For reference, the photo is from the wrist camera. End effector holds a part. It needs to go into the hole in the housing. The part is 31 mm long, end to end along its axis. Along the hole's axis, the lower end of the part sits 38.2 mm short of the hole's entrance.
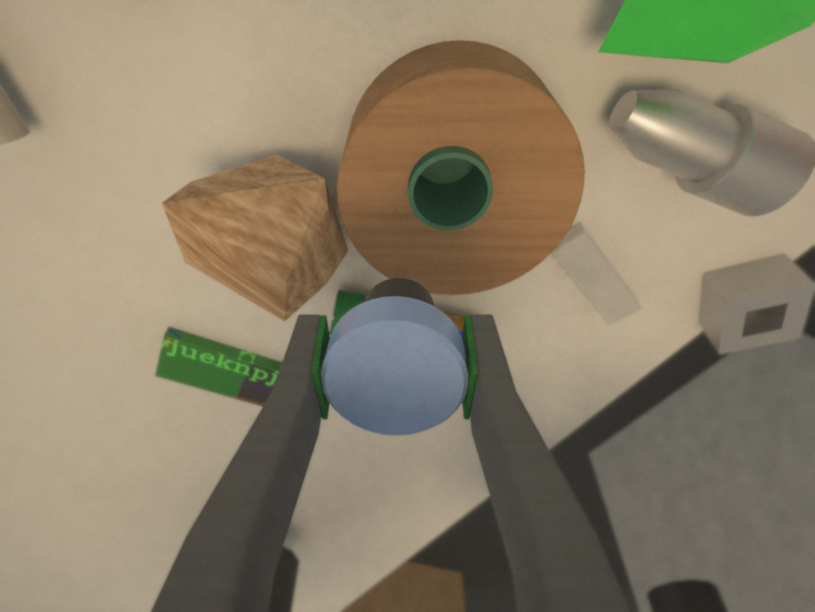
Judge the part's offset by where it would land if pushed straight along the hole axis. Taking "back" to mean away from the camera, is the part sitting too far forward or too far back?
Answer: too far back

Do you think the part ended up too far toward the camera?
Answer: No

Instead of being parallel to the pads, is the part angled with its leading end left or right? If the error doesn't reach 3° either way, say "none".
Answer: none

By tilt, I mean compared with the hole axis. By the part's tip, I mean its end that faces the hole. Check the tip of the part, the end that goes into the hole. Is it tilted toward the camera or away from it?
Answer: Away from it

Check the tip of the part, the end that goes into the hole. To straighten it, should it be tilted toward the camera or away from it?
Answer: Toward the camera

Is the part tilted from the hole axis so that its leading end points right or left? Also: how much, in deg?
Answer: 0°

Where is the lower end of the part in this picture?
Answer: (399, 309)

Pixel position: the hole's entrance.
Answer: (450, 193)

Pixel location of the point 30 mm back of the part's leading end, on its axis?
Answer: (394, 381)

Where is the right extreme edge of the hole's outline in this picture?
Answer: (487, 191)

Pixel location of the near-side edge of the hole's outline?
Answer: (450, 158)

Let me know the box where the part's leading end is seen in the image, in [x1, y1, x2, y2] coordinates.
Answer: [364, 278, 434, 338]

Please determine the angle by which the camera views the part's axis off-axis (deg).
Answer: 31°

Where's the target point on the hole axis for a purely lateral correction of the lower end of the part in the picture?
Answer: (460, 267)

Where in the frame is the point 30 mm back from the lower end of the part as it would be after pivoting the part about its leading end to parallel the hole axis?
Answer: (397, 399)

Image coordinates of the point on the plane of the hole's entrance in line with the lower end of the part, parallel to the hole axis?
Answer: (400, 232)
